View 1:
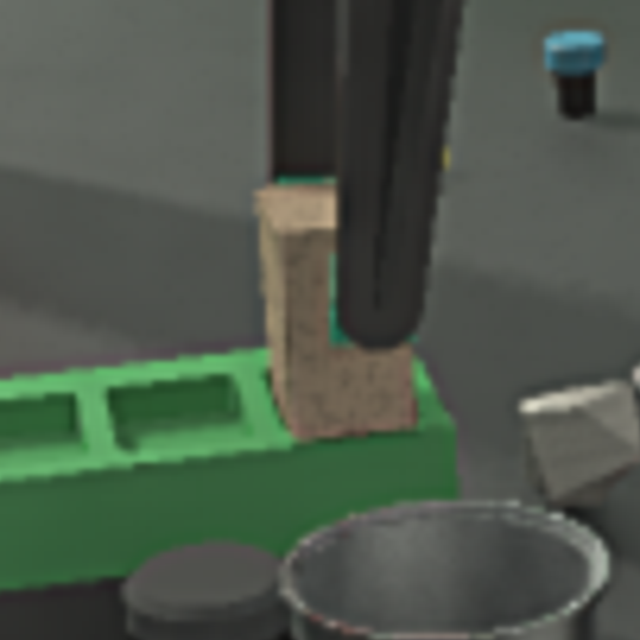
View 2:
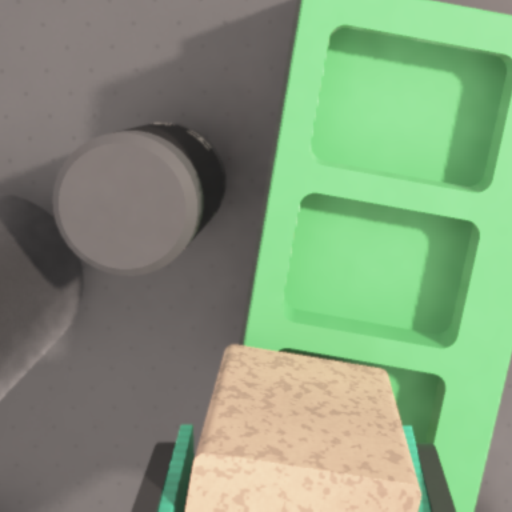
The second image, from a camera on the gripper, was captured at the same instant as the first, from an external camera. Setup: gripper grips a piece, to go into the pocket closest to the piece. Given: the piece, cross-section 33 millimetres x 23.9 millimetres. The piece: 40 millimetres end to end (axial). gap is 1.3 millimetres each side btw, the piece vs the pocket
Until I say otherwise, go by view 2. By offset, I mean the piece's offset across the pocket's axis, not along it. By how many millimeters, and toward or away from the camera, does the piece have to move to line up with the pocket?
2.2 mm away from the camera.
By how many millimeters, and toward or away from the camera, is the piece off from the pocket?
2.2 mm toward the camera.
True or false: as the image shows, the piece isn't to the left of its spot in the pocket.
False
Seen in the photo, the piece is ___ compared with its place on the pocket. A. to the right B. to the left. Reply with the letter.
B
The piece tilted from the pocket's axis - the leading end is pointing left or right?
left
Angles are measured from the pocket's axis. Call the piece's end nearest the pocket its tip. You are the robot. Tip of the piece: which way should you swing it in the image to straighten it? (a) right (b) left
a
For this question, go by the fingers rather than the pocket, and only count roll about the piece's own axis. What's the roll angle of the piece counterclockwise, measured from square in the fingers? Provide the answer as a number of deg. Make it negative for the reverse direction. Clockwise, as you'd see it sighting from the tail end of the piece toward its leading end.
-9
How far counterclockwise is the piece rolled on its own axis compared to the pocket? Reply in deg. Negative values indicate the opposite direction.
-1
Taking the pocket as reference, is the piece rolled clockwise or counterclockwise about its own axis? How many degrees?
clockwise, 1°
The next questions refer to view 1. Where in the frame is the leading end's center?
[343, 406]
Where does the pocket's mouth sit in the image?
[339, 392]
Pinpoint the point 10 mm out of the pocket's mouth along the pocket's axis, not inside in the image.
[335, 345]
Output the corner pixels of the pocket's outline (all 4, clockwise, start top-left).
[259, 369], [389, 353], [422, 417], [285, 434]
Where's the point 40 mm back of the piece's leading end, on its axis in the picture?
[328, 205]
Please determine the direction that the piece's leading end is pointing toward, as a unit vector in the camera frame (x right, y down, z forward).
[0.09, 0.95, 0.31]
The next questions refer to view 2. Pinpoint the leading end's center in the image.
[297, 411]
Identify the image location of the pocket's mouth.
[349, 421]
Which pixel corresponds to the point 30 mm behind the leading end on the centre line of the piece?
[296, 500]
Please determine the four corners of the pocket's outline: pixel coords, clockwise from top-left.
[274, 345], [449, 376], [422, 495], [253, 465]
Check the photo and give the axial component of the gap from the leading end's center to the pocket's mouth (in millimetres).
1.4 mm
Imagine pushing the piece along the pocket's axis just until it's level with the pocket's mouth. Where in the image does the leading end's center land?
[298, 408]
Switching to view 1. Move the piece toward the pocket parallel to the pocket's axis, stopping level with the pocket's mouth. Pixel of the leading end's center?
[344, 413]
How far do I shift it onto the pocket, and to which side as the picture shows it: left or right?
0.7 mm to the left
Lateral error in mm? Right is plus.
0.7 mm
